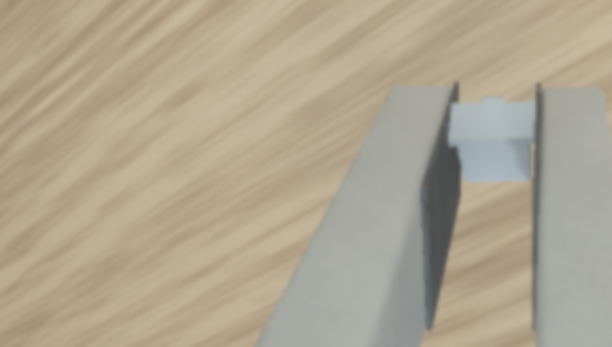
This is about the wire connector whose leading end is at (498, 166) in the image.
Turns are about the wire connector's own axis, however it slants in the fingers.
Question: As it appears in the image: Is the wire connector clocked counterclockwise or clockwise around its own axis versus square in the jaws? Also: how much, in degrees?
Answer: 2.1° counterclockwise
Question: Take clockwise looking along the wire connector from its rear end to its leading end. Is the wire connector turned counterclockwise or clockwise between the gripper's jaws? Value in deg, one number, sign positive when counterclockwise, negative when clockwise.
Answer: 2.1
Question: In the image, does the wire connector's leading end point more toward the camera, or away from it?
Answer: Away
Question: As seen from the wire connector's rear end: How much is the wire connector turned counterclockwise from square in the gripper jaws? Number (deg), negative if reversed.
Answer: 2.1
